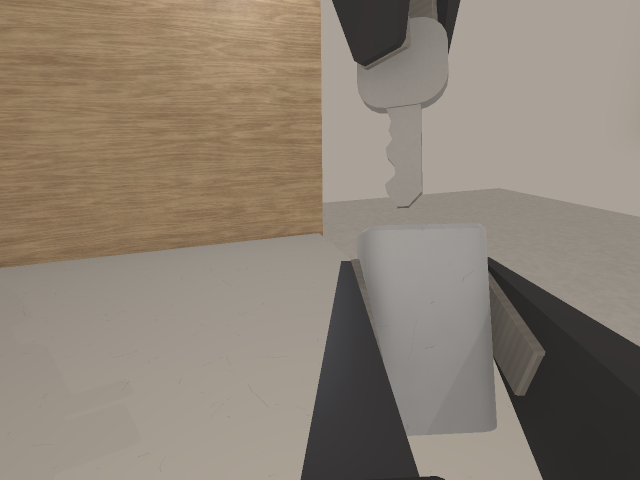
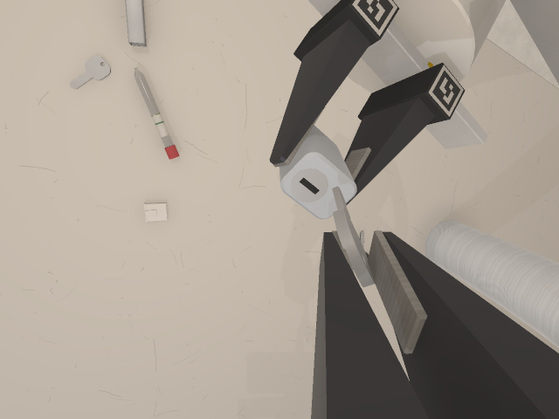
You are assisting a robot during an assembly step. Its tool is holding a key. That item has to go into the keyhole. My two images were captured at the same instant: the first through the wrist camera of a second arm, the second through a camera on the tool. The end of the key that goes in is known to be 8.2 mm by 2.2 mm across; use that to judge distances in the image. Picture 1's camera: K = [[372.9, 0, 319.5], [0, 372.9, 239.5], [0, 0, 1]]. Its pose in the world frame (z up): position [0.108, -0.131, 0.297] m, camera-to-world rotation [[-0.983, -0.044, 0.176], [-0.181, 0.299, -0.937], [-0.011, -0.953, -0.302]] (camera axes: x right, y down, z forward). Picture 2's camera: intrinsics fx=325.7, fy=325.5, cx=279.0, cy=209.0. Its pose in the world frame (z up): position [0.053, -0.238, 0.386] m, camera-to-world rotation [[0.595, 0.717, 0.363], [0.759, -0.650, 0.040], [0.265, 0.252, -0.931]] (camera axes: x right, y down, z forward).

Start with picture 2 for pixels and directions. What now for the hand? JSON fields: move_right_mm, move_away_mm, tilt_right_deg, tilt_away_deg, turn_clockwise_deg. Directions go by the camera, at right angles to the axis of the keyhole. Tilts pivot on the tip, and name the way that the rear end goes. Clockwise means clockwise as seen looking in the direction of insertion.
{"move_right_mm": -9.4, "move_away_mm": -3.7, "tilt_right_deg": 2, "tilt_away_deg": 1, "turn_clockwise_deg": -21}
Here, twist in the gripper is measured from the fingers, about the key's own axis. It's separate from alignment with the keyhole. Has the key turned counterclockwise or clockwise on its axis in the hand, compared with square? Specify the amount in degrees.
29° counterclockwise
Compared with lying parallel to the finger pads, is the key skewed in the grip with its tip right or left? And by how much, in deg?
4° right
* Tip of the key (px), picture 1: x=402, y=207
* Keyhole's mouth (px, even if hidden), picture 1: x=429, y=228
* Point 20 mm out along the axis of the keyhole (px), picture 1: x=425, y=145
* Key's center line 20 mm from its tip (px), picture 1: x=402, y=118
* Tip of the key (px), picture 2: x=338, y=192
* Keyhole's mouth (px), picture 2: x=309, y=186
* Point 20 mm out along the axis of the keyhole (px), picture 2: x=315, y=214
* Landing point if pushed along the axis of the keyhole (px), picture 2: x=336, y=186
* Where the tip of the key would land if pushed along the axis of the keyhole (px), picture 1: x=403, y=226
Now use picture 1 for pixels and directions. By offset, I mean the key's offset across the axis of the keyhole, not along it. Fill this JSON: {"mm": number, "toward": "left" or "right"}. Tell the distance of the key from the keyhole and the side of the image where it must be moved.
{"mm": 5.7, "toward": "right"}
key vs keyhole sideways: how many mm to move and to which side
5.7 mm, right
